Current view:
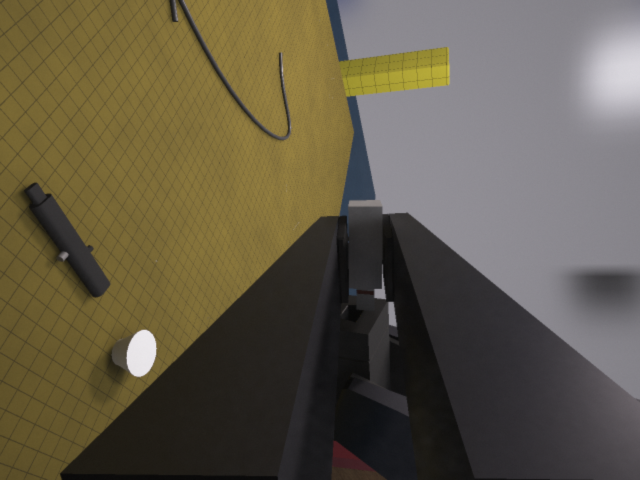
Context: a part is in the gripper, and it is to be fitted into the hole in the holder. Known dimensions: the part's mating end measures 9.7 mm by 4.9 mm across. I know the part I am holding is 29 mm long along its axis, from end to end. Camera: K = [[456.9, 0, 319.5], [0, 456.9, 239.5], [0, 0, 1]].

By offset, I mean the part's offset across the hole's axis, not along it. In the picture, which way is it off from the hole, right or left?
right
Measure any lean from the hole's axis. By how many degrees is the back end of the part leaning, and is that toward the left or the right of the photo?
2.3°, toward the right.
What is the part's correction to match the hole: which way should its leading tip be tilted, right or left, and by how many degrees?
Right, 2.3 degrees
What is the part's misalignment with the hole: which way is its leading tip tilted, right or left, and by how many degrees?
Left, 2.3 degrees
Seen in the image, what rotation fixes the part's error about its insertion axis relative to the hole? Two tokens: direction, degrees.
clockwise 18.0
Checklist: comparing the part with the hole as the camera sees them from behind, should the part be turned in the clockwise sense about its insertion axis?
Yes
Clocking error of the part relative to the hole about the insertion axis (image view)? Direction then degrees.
CCW 18.0 deg
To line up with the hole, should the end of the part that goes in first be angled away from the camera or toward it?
away
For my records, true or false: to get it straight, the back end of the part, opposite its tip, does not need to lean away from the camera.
True
